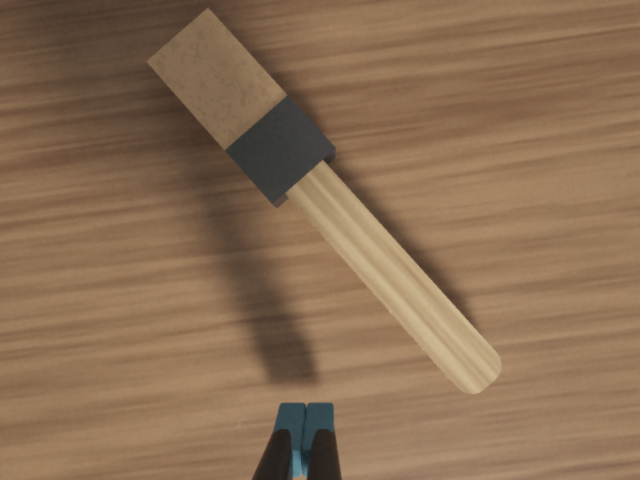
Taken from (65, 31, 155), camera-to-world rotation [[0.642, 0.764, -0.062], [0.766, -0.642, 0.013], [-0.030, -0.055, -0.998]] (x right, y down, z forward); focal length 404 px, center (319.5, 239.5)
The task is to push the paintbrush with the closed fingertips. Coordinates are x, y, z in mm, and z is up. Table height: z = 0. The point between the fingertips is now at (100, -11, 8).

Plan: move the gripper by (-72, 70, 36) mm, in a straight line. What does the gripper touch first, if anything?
Nothing
